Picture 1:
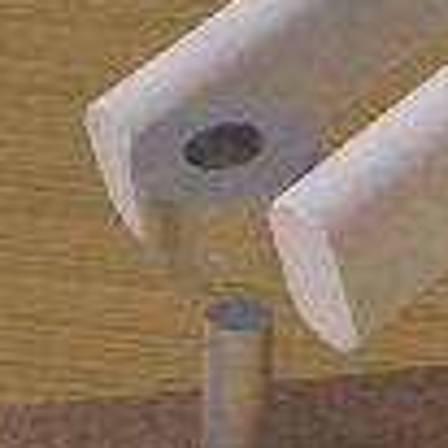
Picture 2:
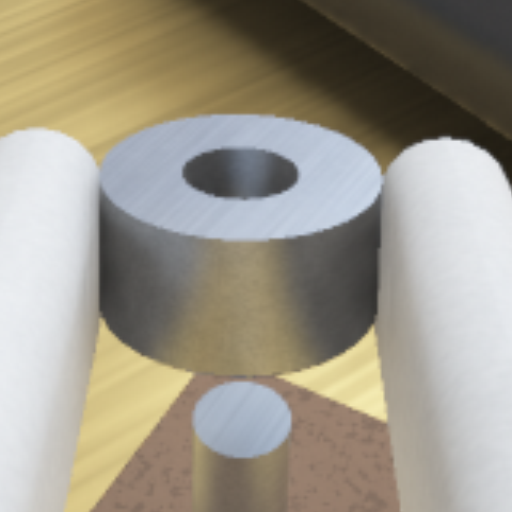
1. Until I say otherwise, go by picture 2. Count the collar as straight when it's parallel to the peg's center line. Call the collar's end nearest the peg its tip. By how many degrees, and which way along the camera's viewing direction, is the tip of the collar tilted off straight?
14° toward the camera
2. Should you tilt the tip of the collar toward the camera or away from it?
away
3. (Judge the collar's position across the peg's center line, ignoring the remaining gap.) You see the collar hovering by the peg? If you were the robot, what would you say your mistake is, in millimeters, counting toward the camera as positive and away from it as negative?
-1 mm
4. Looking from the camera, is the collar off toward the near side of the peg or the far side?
Far side
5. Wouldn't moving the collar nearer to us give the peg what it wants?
Yes
